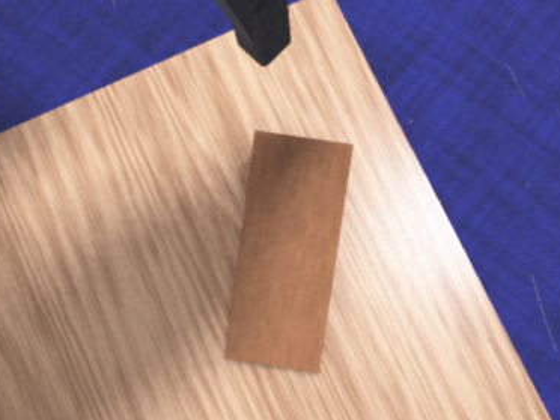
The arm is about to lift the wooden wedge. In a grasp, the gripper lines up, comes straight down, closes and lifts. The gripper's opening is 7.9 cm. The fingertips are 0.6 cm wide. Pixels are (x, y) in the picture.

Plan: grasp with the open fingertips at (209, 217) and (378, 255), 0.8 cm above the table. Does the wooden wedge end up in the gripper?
Yes
